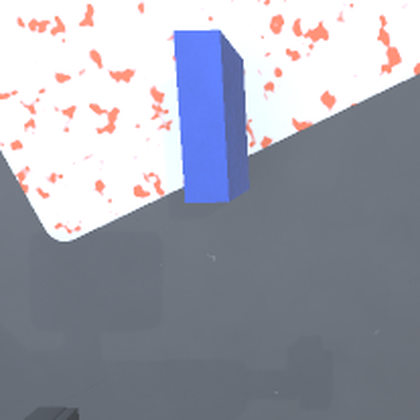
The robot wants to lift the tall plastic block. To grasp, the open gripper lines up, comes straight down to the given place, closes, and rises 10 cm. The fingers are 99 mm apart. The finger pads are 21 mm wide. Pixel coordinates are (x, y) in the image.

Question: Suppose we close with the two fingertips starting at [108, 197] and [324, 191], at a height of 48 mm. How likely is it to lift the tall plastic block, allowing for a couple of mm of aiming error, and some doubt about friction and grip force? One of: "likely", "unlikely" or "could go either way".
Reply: likely
